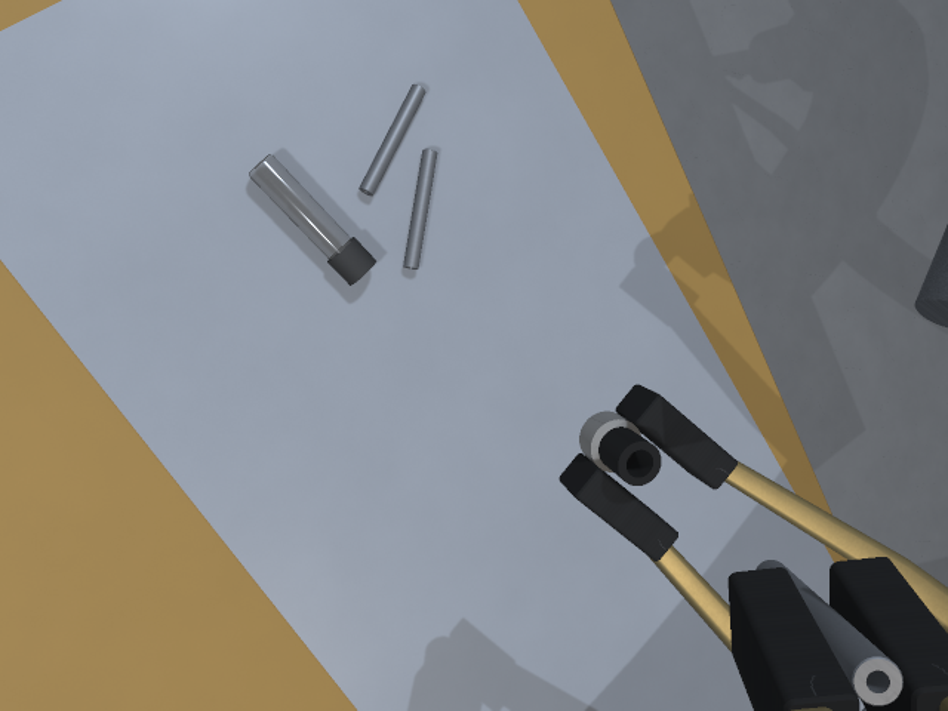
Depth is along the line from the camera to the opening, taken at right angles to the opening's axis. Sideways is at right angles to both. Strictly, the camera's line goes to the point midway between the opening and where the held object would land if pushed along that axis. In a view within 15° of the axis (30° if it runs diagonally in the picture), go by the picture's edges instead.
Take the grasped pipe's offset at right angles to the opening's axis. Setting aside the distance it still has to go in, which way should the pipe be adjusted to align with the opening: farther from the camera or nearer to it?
Nearer
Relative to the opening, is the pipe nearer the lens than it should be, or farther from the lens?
Farther
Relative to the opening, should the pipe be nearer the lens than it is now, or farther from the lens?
Nearer
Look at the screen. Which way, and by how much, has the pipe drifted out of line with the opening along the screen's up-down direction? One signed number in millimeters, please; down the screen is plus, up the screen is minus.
+1.9 mm
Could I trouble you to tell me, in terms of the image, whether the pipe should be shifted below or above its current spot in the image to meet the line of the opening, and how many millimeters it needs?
Above, 1.9 mm
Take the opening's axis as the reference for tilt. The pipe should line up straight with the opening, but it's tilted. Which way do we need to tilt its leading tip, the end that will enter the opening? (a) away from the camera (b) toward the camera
b
